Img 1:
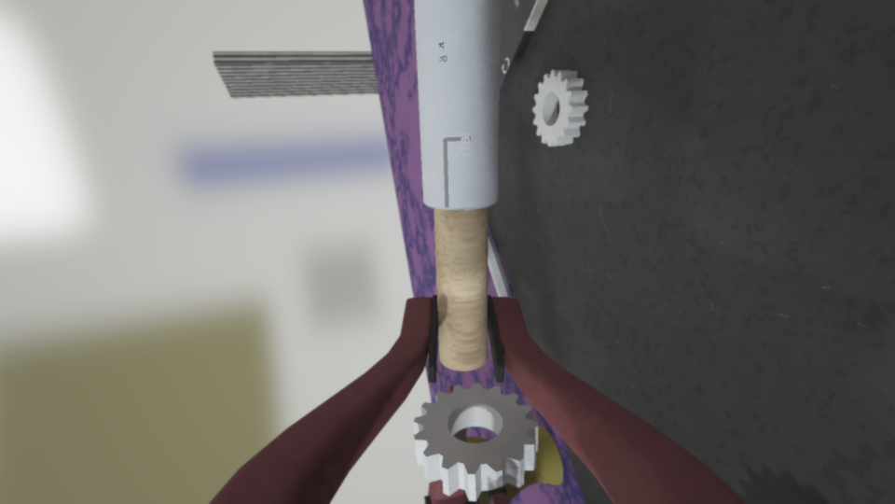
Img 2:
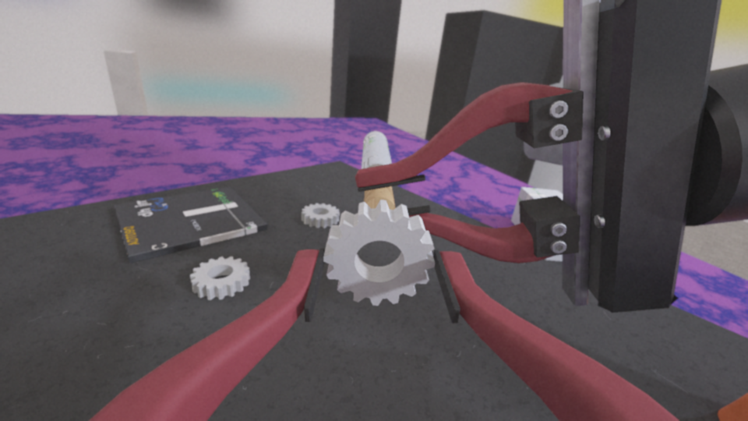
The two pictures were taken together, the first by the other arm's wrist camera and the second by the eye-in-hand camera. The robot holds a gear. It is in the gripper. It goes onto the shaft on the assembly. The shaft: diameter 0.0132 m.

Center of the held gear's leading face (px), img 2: [378, 247]
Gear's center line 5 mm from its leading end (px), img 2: [379, 255]
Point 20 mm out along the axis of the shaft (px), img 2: [381, 234]
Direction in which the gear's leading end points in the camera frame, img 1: [-0.05, -0.95, -0.31]
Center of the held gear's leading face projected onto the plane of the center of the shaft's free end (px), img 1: [474, 353]
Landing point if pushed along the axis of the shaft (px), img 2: [377, 219]
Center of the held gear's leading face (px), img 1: [474, 421]
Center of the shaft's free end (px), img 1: [463, 356]
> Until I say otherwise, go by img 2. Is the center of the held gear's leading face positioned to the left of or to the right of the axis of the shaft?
Left
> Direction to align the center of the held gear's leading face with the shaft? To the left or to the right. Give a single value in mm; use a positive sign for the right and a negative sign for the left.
1.1
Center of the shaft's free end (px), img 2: [379, 211]
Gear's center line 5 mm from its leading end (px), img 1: [475, 435]
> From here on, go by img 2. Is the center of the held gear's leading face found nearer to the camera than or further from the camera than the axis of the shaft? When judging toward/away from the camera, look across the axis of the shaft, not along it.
Further
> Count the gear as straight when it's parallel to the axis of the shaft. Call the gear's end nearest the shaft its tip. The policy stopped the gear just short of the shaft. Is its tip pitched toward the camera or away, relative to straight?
Its tip is pitched toward the camera.
